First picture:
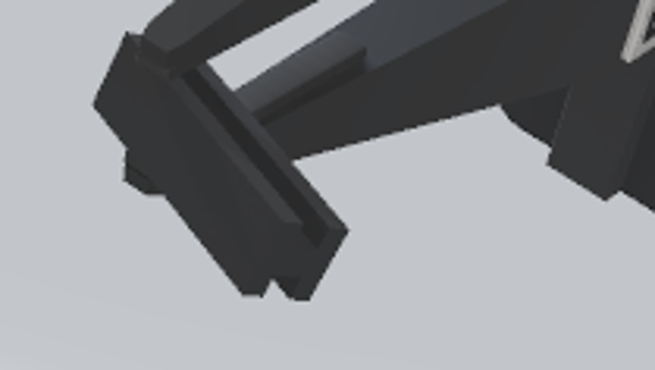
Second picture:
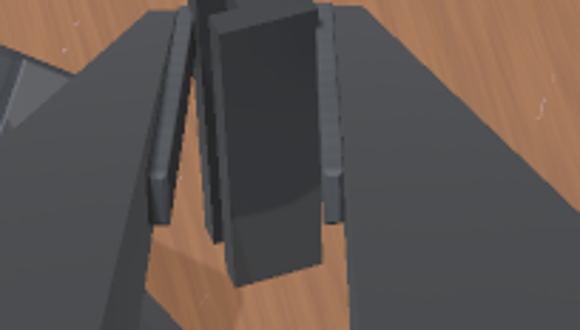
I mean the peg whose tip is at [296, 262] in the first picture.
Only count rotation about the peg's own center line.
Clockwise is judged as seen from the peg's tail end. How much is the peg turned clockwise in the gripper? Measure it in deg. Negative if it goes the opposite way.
-20
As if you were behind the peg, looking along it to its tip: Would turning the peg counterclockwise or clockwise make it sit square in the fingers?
clockwise
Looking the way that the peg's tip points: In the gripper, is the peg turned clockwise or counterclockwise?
counterclockwise
